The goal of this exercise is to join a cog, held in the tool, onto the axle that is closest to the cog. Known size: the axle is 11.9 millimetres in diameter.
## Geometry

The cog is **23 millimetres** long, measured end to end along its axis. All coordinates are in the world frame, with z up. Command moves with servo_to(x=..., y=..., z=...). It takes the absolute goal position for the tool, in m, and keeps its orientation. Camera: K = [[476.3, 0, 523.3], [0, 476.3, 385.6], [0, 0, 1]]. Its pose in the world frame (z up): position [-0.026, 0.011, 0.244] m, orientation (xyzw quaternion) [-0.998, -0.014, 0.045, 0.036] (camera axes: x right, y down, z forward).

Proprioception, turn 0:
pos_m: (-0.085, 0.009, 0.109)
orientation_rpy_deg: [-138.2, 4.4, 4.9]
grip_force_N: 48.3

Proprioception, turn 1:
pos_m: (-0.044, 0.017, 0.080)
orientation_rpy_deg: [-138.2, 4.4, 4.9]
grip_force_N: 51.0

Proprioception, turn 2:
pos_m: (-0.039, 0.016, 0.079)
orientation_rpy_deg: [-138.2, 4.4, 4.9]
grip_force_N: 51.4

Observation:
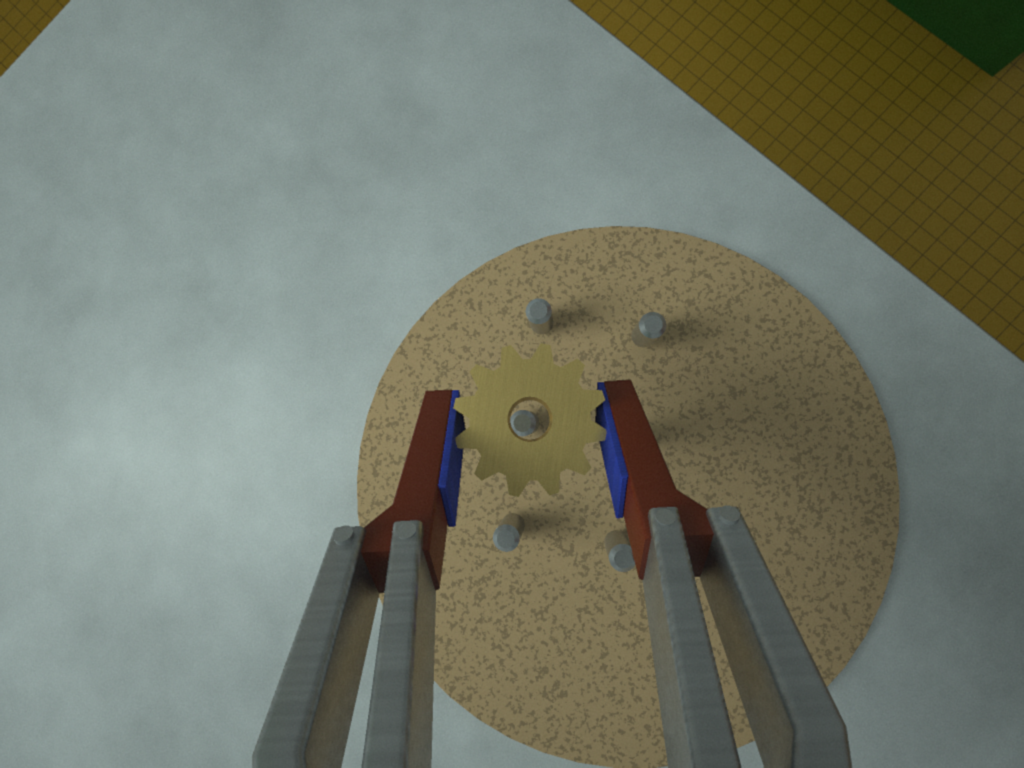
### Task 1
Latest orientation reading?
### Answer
[-138.2, 4.4, 4.9]

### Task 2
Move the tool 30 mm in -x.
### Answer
servo_to(x=-0.069, y=0.016, z=0.079)

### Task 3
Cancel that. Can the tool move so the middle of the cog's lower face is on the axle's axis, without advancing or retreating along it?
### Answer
servo_to(x=-0.046, y=0.014, z=0.079)

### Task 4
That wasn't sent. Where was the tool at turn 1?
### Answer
(-0.044, 0.017, 0.080)
